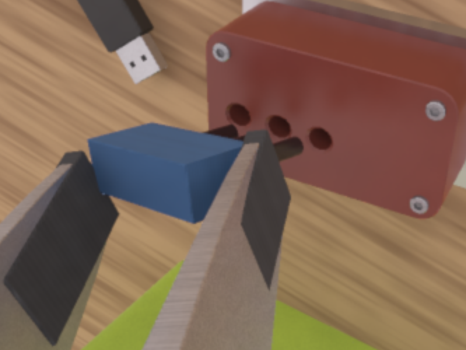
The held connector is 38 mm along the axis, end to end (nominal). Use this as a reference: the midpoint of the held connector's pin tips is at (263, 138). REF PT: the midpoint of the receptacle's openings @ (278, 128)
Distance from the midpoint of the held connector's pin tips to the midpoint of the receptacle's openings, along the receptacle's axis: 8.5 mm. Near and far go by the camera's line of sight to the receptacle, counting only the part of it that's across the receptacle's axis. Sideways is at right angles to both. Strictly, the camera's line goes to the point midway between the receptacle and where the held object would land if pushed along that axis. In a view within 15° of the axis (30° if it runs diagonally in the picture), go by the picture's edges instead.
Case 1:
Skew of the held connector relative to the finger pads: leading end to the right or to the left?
Right
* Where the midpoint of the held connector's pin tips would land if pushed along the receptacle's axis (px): (278, 124)
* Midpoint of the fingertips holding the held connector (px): (179, 174)

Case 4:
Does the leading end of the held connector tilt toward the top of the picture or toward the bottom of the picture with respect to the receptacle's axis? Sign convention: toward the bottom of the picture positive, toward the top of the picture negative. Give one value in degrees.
19.7

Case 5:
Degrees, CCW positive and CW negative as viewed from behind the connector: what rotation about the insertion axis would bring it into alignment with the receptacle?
-15.3°

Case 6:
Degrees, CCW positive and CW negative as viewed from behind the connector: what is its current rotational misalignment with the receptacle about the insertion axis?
15.3°

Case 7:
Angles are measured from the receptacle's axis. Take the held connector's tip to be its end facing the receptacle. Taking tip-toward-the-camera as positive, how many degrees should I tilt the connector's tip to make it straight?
-6.1 degrees

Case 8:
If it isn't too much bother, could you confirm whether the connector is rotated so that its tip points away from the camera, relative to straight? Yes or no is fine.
No
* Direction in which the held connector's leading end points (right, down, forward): [0.64, -0.29, 0.71]
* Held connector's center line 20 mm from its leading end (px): (200, 158)
